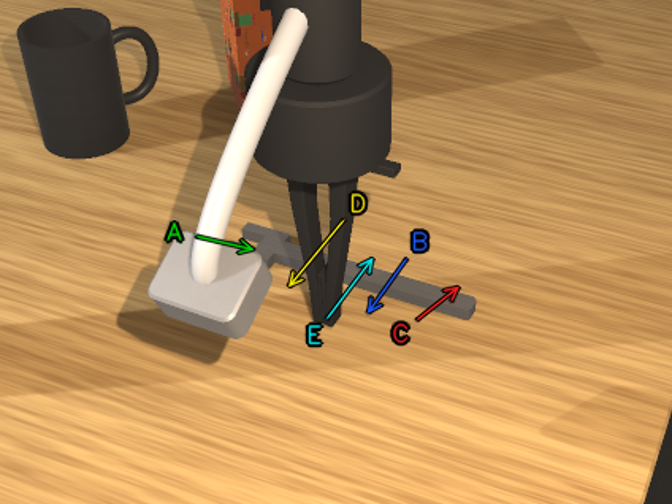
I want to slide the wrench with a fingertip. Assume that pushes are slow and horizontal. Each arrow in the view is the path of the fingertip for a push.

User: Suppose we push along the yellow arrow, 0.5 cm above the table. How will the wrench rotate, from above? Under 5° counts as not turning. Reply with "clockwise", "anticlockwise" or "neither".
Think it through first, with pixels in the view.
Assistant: The push goes from (343, 220) to (290, 285).
In the view, it goes mostly down.
The center of mass is at (339, 269).
The push's line passes left of the center of mass.
Pushing down, left of the center of mass, turns it counterclockwise.
Answer: anticlockwise
